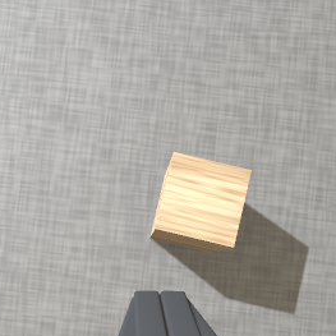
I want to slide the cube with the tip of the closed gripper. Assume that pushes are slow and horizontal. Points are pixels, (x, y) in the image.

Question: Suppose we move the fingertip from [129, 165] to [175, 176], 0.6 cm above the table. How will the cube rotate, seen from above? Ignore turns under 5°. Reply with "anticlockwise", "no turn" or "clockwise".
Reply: clockwise
